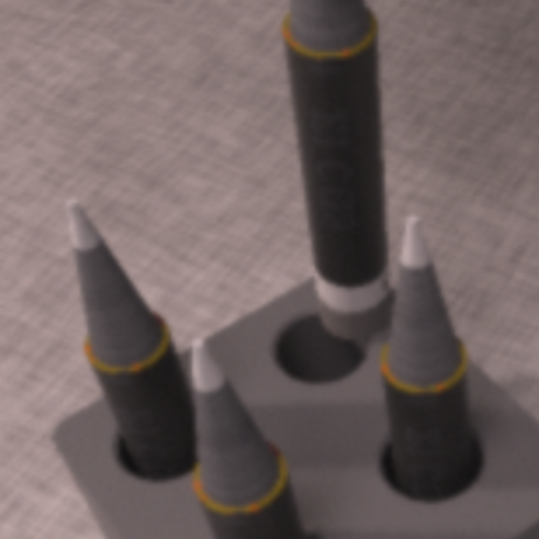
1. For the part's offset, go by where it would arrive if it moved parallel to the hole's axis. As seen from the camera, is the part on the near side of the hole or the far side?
far
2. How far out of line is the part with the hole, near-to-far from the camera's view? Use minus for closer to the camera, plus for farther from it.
+5.4 mm
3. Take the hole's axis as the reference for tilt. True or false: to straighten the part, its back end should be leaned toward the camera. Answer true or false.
false
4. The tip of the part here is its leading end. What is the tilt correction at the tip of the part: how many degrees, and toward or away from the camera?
4° toward the camera
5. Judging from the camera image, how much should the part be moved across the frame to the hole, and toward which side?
7.2 mm toward the left
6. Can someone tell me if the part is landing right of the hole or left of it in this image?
It's landing right of it.
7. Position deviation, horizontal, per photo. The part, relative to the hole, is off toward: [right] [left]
Right
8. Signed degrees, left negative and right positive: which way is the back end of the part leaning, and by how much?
+2°
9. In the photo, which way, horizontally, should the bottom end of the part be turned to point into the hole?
Right
